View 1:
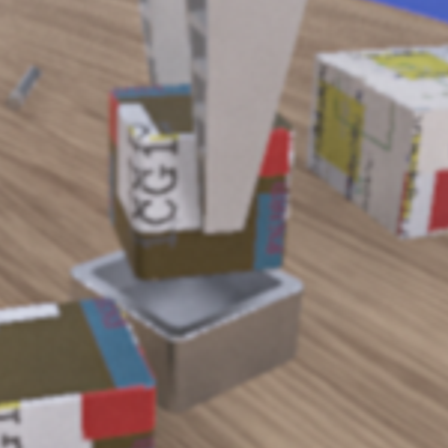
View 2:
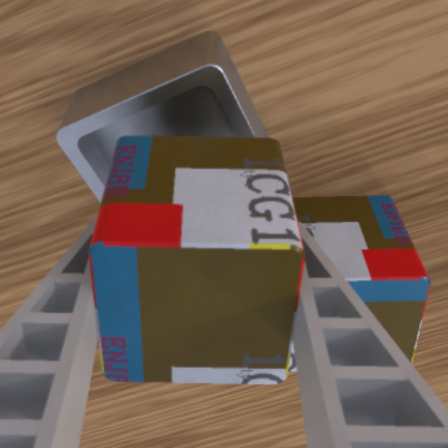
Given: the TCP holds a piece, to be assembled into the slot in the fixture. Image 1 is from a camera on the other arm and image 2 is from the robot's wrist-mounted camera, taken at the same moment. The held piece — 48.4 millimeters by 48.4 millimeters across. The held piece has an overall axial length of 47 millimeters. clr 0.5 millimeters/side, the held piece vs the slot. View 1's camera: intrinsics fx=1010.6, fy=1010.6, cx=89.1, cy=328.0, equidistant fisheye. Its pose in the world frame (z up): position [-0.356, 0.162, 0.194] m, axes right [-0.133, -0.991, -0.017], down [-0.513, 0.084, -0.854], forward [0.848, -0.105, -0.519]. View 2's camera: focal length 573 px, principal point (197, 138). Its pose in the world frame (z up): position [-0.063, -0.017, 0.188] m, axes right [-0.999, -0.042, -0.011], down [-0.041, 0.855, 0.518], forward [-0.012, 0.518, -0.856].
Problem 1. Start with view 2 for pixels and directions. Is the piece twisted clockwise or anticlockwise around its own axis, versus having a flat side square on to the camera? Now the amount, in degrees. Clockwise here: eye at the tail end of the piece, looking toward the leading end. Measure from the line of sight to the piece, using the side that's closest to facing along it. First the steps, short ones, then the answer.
Across its leading end, its midline runs from (122, 200) to (272, 203)
Square to the camera, that would run from (122, 200) to (272, 203)
So it's rolled about 0°
So: 0 degrees
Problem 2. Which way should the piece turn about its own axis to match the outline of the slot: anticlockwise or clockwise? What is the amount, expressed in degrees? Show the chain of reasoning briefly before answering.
Across its leading end, its midline runs from (122, 200) to (272, 203)
Matched to the slot, that would run from (131, 227) to (267, 175)
So it's rolled about 27° clockwise
So: Anticlockwise, 27 degrees
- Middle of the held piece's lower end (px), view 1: (193, 242)
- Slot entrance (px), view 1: (186, 276)
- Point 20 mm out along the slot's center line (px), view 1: (187, 224)
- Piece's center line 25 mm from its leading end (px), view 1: (195, 171)
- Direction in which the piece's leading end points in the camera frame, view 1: [0.02, 0.85, 0.52]
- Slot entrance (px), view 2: (173, 170)
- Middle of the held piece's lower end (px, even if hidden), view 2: (197, 202)
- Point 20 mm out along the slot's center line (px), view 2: (170, 206)
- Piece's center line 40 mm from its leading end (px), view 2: (195, 299)
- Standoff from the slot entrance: 17.3 mm
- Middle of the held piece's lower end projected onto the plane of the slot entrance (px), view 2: (198, 170)
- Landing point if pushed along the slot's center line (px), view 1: (191, 288)
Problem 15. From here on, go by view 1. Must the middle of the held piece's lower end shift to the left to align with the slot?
Yes
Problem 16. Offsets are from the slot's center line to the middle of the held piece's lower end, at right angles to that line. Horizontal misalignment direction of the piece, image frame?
right
